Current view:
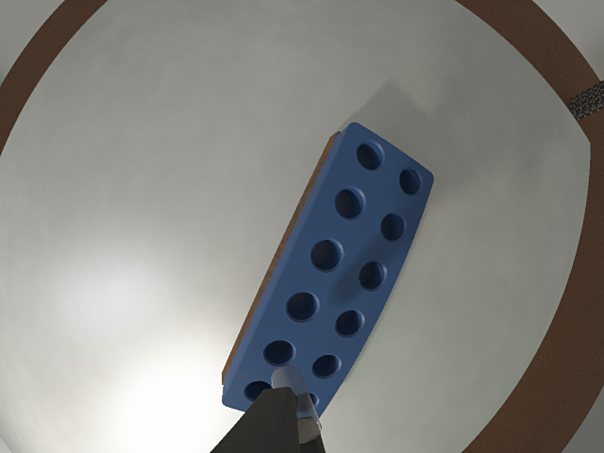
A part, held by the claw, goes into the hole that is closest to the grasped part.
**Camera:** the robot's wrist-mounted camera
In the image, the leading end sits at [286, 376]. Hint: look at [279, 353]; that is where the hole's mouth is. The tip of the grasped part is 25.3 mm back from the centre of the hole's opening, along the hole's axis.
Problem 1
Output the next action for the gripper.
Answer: It's lined up and straight, so slide it straight in.
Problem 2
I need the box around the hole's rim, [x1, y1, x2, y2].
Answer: [265, 341, 294, 365]
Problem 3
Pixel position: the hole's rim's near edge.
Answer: [276, 341]
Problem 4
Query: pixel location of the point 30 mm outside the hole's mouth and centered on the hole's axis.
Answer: [287, 381]
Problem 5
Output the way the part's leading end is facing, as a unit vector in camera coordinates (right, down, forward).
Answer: [-0.20, -0.03, 0.98]
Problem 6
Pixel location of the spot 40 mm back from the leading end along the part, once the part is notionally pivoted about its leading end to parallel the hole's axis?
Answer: [301, 429]
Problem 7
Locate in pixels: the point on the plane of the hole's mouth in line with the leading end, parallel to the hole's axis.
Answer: [280, 354]
